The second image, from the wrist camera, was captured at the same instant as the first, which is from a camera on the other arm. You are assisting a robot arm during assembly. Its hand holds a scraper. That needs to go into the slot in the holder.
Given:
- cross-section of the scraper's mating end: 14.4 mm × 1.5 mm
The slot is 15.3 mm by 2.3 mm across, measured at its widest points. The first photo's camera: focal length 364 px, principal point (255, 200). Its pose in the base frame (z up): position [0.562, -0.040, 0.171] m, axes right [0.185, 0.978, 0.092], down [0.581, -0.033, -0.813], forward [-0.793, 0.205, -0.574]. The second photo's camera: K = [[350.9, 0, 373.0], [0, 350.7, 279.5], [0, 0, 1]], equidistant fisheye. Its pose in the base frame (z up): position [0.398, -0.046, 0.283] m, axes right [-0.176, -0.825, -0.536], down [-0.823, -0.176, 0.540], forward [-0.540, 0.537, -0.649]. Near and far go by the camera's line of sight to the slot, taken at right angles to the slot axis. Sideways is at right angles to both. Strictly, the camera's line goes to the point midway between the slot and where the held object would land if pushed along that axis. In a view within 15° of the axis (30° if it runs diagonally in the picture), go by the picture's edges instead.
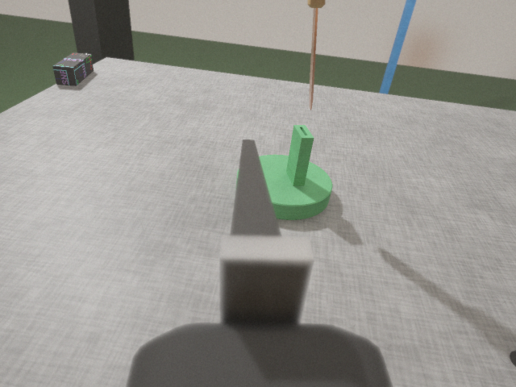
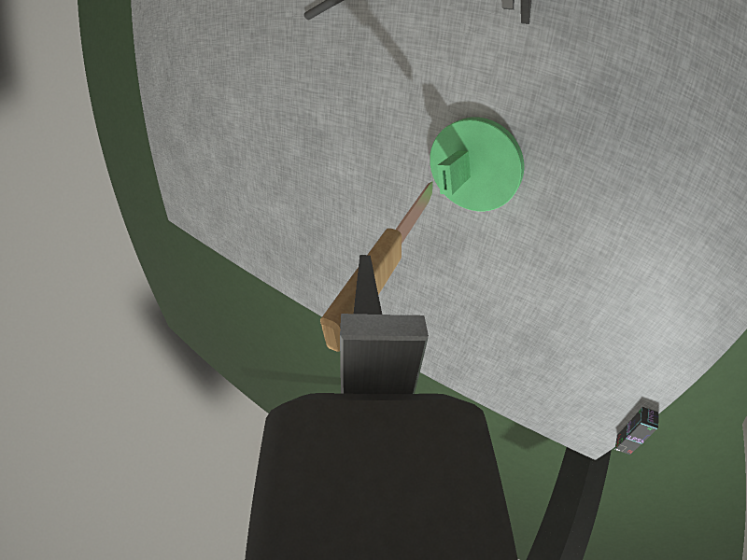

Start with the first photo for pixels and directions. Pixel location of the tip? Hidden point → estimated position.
(310, 108)
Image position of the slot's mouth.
(303, 131)
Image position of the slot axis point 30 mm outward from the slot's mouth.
(310, 92)
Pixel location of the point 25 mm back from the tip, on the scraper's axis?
(312, 73)
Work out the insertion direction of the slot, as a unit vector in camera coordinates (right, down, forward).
[-0.09, 0.81, 0.57]
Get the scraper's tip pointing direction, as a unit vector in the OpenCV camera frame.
[0.02, 0.88, 0.48]
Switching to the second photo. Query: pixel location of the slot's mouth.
(444, 180)
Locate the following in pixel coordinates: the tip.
(432, 187)
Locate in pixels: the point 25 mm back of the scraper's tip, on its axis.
(419, 205)
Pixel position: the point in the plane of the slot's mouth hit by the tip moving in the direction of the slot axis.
(442, 178)
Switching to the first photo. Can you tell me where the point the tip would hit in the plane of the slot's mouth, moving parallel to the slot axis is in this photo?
(306, 131)
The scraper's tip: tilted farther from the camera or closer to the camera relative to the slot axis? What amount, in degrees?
5.1 degrees closer
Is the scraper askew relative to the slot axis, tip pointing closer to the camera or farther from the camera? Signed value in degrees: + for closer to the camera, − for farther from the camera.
5.1
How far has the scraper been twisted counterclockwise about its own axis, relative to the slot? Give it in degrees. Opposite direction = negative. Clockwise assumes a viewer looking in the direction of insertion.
-12.5
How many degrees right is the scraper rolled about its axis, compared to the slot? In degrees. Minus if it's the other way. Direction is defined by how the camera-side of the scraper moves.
-12.5
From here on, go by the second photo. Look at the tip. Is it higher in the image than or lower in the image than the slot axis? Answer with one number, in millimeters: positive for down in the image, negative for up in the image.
-1.7
